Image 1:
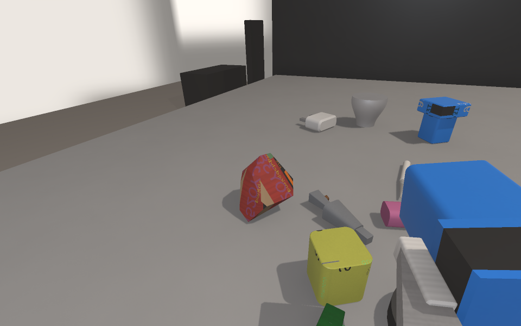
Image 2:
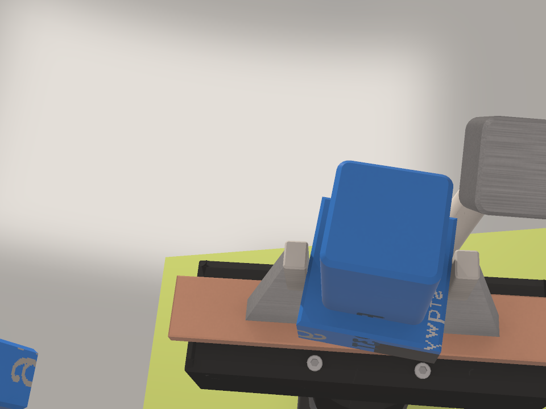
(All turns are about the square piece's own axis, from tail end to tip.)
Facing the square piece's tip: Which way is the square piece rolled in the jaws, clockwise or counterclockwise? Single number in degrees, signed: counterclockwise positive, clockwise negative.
-7
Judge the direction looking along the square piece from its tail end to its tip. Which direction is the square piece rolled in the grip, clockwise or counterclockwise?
counterclockwise
